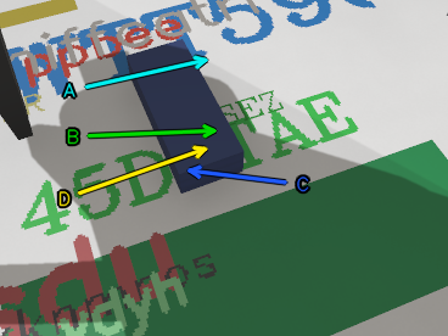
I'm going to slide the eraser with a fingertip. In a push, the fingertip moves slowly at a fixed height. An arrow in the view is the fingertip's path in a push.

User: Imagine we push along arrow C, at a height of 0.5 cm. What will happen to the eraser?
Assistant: It slides, and turns clockwise by about 25° (seen from above).
